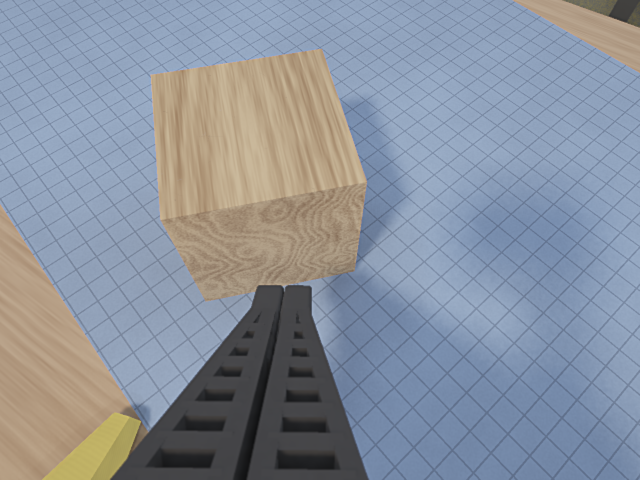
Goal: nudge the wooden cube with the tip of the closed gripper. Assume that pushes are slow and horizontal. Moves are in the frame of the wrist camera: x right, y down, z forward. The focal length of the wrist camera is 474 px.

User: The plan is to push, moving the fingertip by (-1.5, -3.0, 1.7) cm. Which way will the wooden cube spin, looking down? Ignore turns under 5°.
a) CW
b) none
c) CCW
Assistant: a

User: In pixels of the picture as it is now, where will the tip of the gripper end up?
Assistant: (238, 193)

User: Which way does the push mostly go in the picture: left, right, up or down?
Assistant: up
